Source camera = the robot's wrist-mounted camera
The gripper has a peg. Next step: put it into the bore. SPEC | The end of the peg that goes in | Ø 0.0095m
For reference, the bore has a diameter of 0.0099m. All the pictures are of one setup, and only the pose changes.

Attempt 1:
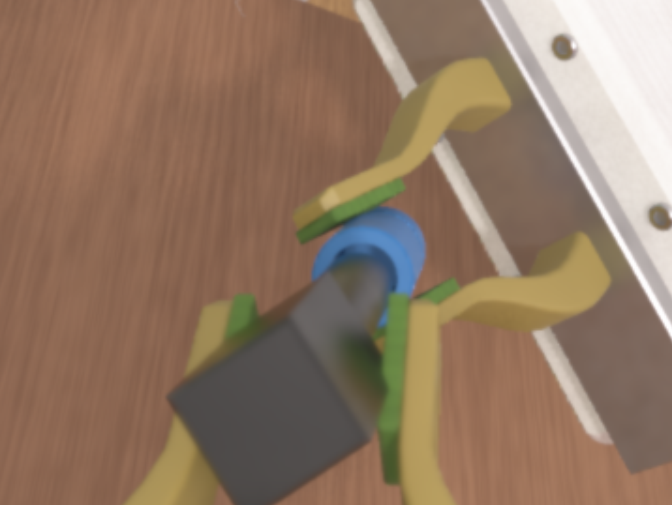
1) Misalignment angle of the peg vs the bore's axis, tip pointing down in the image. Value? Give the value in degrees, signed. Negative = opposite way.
0
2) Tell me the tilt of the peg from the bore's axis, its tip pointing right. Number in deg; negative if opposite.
0
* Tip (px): (356,288)
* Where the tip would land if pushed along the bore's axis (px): (362,279)
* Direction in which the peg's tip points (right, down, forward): [0.02, 0.04, 1.00]
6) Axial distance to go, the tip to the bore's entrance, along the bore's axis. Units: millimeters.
Unclear when looking along the axis: about 2 to 19 mm. A look from the side would help.

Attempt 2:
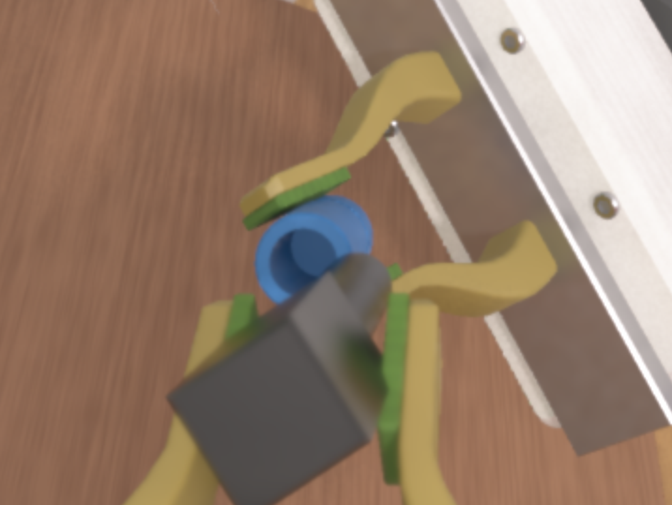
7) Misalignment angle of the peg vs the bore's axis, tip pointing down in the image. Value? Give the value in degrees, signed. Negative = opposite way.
0
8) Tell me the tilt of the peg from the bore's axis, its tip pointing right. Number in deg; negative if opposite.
0
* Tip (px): (356,288)
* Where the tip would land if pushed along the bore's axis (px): (367,272)
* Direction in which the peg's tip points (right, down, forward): [0.02, 0.04, 1.00]
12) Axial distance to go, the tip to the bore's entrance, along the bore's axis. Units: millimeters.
Unclear when looking along the axis: about 8 to 25 mm. A look from the side would help.
